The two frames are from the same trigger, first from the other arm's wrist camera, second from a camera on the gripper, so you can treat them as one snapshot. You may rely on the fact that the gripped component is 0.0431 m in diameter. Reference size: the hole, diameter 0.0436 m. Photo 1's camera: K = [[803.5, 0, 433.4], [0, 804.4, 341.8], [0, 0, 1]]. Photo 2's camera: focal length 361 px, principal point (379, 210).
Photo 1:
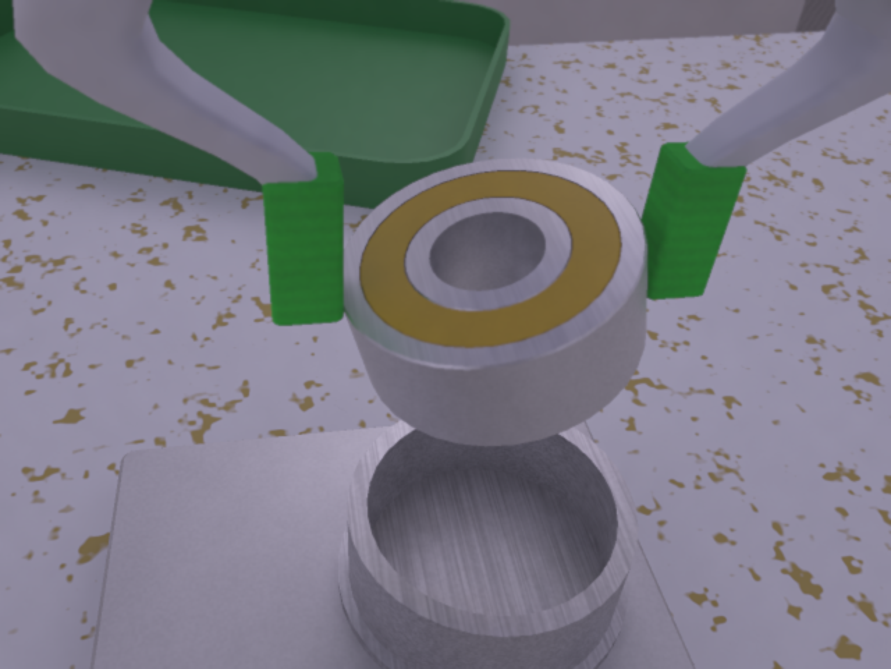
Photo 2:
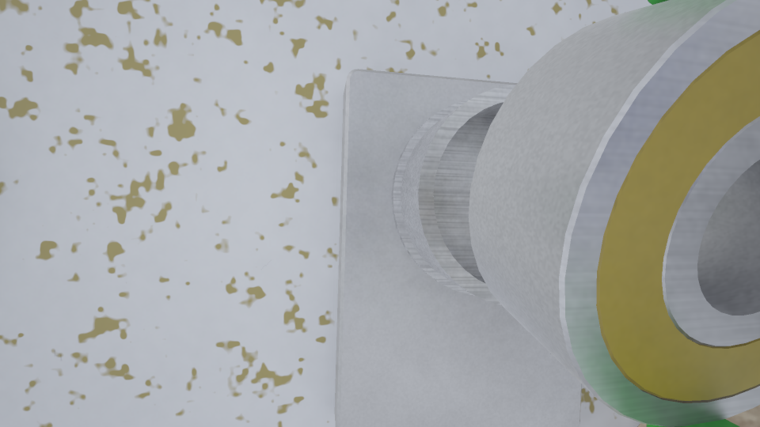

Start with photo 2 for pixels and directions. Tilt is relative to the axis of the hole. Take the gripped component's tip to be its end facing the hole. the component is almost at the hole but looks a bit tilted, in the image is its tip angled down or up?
its tip is angled up.
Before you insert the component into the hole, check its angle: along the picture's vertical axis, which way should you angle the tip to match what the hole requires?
Down
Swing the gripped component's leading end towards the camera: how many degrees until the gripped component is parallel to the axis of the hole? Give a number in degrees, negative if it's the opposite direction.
-3
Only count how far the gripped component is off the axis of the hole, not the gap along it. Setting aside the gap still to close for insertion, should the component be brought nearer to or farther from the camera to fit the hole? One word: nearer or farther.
farther
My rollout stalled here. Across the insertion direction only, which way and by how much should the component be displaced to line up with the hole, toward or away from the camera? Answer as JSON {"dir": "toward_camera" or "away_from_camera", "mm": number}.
{"dir": "away_from_camera", "mm": 7}
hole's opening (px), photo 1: (492, 502)
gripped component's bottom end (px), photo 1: (501, 330)
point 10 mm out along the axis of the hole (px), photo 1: (498, 464)
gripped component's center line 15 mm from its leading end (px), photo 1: (488, 257)
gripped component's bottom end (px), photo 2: (619, 192)
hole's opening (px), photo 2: (526, 196)
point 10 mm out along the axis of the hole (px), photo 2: (554, 195)
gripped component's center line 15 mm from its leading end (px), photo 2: (754, 229)
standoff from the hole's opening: 33 mm
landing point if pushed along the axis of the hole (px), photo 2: (498, 196)
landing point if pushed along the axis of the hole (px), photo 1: (482, 472)
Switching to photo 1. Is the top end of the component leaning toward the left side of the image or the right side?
Left side
